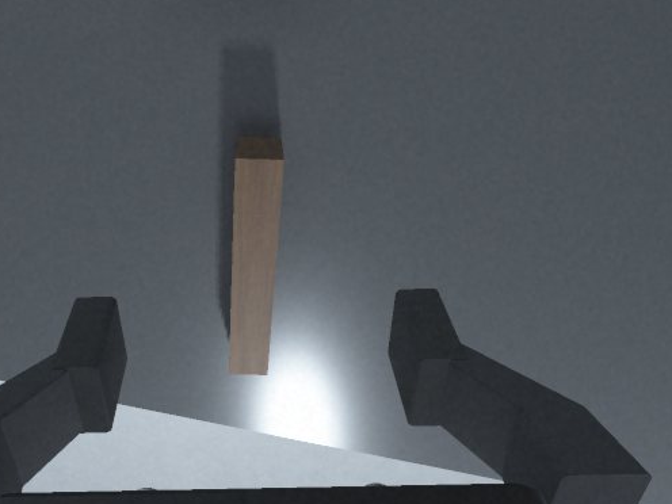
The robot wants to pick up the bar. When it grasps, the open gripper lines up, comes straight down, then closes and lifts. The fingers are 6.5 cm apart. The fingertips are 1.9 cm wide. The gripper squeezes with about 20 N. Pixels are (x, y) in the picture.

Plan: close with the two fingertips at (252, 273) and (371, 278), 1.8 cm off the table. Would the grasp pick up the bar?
No
